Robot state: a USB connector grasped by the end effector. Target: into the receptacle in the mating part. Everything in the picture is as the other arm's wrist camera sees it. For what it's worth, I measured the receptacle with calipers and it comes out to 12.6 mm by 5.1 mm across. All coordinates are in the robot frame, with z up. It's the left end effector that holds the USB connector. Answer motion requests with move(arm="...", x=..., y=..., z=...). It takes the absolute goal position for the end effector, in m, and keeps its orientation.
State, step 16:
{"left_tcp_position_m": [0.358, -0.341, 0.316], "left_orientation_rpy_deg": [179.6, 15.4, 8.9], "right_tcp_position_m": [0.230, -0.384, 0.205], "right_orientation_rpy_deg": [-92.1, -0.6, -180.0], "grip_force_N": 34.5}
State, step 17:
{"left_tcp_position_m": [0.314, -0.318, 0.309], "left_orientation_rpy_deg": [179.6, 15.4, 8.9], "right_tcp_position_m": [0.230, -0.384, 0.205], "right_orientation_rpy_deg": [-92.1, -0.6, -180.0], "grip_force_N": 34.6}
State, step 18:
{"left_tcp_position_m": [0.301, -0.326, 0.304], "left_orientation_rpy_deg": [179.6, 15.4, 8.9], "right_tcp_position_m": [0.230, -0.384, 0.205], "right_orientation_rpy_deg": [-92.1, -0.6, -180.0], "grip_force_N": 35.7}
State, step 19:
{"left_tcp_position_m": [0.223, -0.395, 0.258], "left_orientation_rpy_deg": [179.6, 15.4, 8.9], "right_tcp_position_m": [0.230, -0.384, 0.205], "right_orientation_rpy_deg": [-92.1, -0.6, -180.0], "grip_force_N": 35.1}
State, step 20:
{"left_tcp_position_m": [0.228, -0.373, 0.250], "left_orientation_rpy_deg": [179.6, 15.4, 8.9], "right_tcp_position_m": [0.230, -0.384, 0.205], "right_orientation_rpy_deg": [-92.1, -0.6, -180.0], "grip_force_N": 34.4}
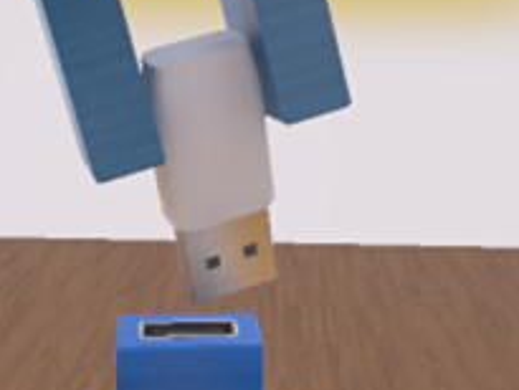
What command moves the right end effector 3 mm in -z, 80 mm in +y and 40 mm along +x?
move(arm="right", x=0.270, y=-0.304, z=0.202)
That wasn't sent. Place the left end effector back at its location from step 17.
move(arm="left", x=0.314, y=-0.318, z=0.309)
